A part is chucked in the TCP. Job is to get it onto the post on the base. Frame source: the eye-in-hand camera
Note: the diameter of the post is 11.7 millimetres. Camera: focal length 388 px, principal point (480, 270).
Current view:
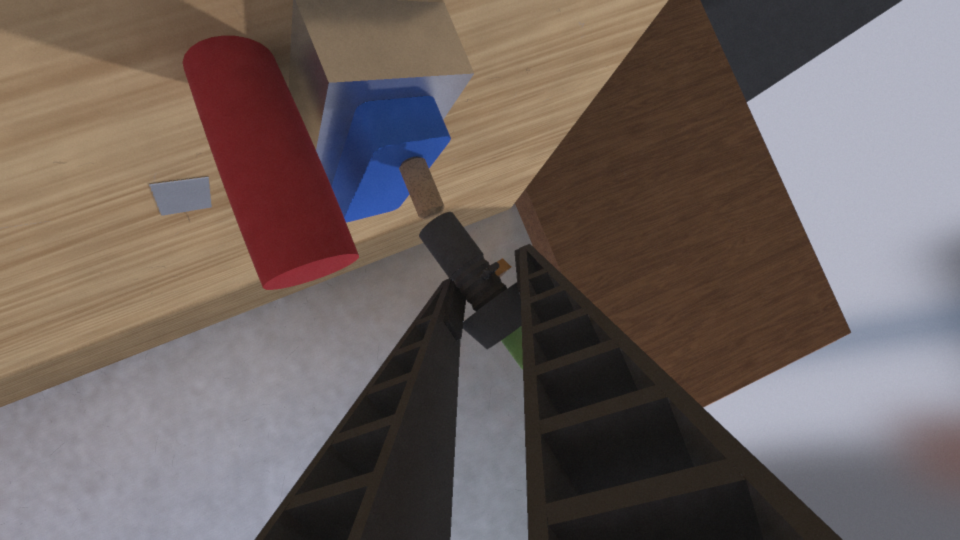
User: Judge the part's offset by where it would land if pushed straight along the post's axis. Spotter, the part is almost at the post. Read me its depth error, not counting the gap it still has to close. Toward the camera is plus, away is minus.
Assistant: +4.5 mm

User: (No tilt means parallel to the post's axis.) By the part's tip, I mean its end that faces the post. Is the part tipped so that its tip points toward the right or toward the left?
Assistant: Its tip points toward the left.

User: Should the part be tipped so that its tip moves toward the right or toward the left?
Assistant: Its tip should move toward the right.

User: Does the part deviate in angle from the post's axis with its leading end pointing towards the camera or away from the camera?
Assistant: Away

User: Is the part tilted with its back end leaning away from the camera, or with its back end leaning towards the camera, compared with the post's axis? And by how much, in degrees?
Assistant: Towards, 5°

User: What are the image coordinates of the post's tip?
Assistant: (433, 215)

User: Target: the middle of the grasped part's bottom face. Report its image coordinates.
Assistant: (435, 224)

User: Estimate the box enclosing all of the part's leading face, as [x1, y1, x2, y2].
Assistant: [418, 211, 452, 237]

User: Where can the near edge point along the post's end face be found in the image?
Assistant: (432, 213)

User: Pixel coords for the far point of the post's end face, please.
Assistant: (434, 217)

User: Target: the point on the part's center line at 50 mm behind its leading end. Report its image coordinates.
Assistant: (509, 324)

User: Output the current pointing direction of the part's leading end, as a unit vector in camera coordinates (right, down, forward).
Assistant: [-0.59, -0.80, 0.12]

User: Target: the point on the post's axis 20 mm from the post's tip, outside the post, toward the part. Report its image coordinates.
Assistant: (451, 259)

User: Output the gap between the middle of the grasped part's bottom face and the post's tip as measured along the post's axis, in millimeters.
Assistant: 5.0 mm

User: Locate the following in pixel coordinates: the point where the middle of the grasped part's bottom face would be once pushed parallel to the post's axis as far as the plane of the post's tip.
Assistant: (431, 213)

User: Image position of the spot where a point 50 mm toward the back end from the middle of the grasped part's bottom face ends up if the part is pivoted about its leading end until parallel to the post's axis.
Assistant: (483, 339)

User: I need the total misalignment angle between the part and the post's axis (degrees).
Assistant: 15°
